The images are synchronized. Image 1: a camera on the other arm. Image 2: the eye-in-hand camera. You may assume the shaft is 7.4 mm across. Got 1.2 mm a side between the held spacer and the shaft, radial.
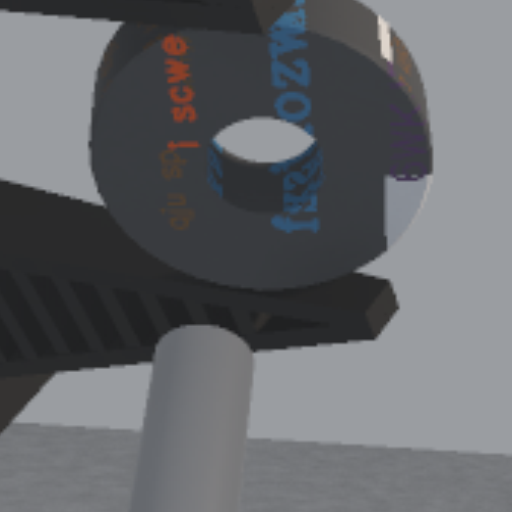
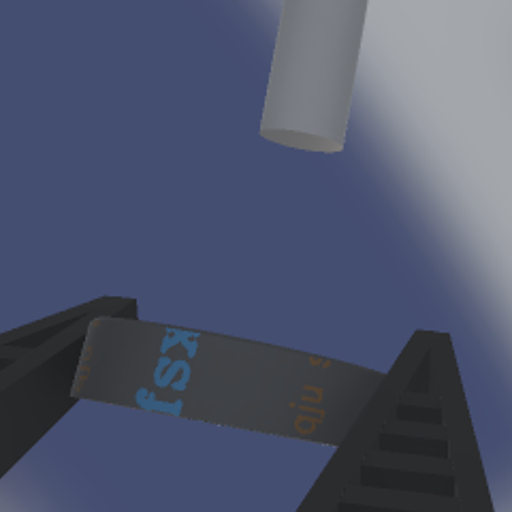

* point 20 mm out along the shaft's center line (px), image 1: (227, 193)
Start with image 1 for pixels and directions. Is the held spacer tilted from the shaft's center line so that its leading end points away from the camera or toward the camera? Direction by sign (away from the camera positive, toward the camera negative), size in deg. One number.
0
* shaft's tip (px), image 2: (301, 140)
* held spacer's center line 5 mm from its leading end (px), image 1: (264, 129)
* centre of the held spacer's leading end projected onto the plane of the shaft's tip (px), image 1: (247, 326)
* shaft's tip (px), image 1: (204, 360)
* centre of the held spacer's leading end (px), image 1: (265, 167)
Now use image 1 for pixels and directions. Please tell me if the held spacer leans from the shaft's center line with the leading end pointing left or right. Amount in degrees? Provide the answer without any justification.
5 degrees right
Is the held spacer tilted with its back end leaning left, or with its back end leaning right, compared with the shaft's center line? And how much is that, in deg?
5 degrees left
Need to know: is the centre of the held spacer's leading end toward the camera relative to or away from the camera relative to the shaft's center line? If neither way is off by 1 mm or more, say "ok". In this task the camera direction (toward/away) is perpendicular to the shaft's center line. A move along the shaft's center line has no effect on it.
toward
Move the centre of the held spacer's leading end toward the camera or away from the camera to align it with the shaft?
away
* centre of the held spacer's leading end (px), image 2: (252, 352)
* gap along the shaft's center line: 19.1 mm
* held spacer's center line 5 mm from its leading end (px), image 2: (238, 407)
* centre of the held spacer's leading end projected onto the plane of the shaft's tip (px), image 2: (288, 149)
